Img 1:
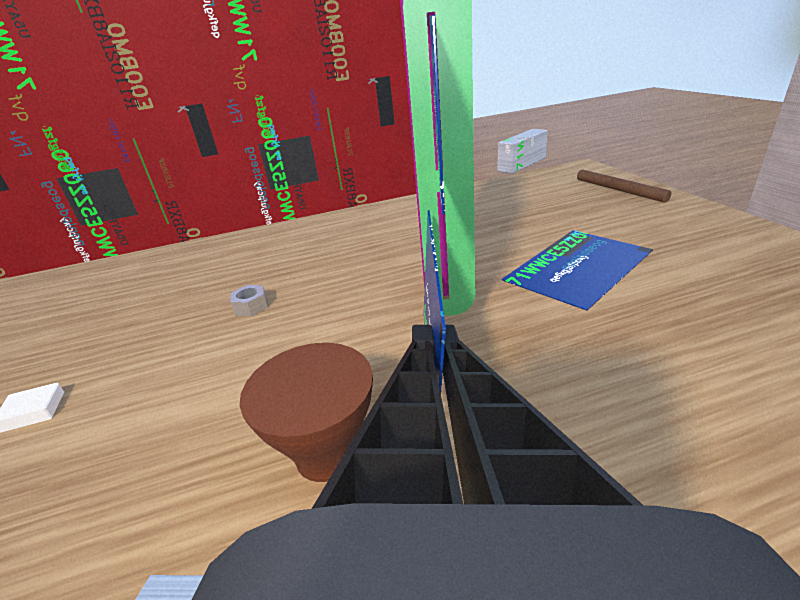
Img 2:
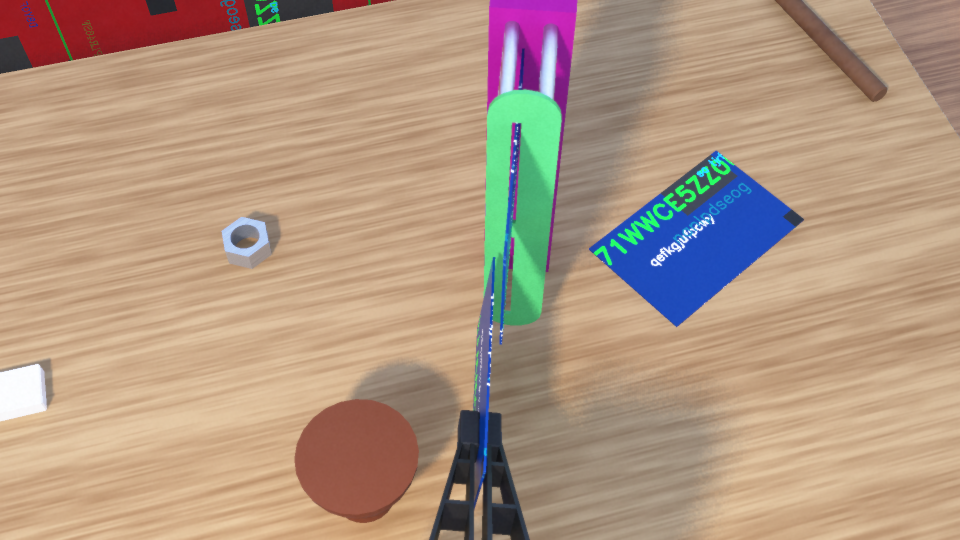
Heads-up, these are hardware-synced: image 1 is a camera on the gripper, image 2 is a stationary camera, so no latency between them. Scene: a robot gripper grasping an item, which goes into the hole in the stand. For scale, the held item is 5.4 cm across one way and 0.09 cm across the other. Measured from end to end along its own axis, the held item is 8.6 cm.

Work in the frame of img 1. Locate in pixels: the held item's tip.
[426, 265]

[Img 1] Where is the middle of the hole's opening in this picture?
[443, 250]

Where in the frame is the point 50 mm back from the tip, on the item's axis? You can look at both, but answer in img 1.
[432, 330]

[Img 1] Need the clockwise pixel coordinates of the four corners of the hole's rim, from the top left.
[436, 191], [444, 191], [449, 300], [443, 301]

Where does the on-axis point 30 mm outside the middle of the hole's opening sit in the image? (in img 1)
[446, 283]

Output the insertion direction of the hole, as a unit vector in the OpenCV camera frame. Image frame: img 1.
[0.05, -0.54, 0.84]

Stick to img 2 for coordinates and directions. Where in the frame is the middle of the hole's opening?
[508, 277]

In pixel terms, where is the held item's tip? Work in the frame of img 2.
[485, 293]

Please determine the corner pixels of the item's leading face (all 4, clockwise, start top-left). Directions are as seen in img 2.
[492, 258], [494, 258], [479, 325], [477, 325]

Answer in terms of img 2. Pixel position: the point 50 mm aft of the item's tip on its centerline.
[480, 408]

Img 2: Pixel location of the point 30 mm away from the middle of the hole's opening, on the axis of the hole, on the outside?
[502, 344]

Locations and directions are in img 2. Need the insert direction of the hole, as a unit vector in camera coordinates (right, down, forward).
[0.09, -0.83, 0.54]

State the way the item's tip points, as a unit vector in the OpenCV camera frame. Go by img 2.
[0.04, -0.84, 0.54]

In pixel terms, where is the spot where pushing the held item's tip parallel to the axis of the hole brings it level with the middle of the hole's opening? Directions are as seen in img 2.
[486, 282]

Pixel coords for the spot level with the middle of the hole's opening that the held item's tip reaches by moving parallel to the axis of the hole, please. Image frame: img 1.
[426, 260]

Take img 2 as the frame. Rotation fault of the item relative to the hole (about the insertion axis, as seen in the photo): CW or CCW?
CW

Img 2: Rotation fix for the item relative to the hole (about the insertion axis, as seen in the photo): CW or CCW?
CCW

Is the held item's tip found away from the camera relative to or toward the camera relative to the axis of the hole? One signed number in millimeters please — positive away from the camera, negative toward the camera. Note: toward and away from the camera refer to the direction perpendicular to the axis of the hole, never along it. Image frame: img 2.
4.8

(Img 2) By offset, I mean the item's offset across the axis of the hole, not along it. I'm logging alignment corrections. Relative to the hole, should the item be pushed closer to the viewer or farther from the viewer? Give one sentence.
It should be pushed closer to the viewer.

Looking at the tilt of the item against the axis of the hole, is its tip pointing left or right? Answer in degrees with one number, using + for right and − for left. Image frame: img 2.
-2
